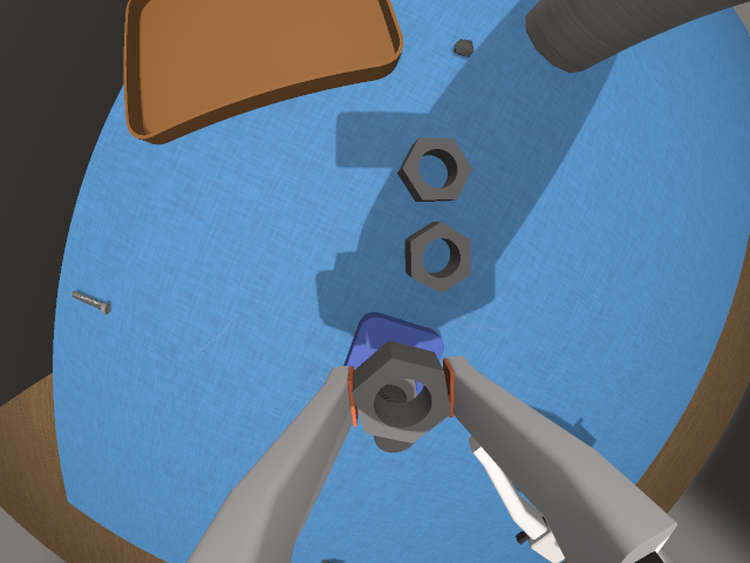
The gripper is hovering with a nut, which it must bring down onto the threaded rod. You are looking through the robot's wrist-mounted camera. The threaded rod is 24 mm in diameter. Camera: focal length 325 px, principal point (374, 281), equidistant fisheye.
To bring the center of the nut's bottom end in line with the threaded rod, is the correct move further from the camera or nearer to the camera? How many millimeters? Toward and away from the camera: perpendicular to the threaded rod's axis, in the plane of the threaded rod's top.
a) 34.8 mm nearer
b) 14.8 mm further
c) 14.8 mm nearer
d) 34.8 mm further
d
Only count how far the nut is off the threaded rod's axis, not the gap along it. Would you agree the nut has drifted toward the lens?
Yes
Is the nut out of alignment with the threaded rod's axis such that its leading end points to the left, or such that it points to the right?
right
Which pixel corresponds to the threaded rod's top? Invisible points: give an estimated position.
(396, 437)
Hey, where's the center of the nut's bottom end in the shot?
(399, 381)
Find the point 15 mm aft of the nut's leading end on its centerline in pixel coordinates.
(401, 397)
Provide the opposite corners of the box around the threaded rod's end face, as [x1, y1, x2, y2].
[375, 421, 416, 452]
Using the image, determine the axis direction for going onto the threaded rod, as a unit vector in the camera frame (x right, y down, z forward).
[-0.09, -0.18, 0.98]
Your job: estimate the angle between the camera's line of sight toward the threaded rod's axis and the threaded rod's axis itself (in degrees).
39
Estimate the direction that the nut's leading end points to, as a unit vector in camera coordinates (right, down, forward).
[-0.02, -0.19, 0.98]
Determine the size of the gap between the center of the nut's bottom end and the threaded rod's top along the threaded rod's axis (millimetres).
2.7
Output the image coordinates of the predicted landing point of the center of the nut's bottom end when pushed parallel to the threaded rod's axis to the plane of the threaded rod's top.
(398, 379)
